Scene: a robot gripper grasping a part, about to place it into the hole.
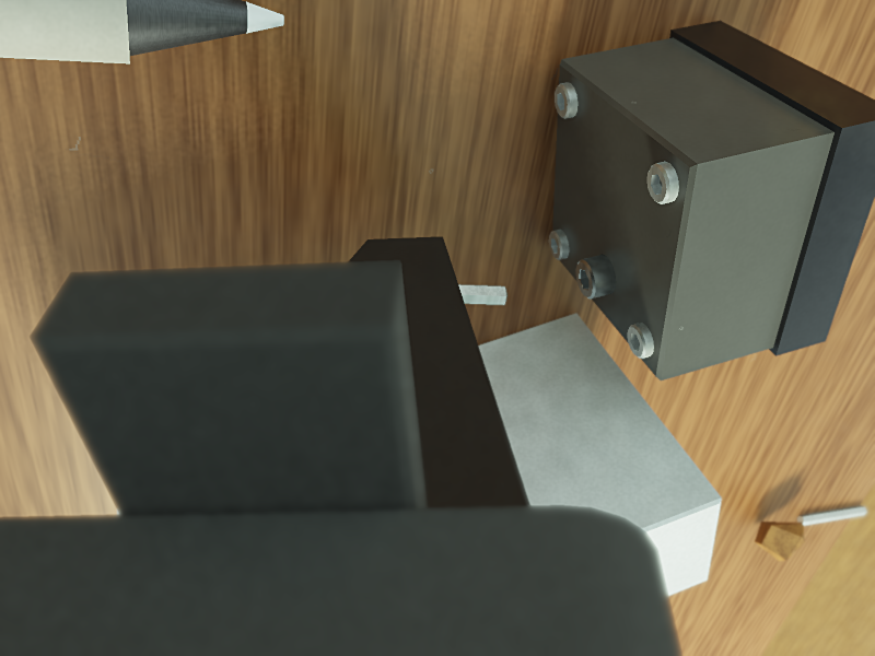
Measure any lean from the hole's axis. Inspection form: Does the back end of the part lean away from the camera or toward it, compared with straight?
The back end leans 6° toward the camera.
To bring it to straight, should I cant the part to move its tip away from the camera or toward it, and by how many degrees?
Tip toward the camera, 6°
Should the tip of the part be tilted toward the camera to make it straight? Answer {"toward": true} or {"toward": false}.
{"toward": true}
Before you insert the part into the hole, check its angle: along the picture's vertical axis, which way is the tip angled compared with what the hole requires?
Down
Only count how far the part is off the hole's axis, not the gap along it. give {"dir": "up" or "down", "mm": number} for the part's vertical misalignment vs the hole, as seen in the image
{"dir": "up", "mm": 1}
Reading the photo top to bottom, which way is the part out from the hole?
Toward the top
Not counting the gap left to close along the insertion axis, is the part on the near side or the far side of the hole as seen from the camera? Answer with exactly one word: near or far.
far
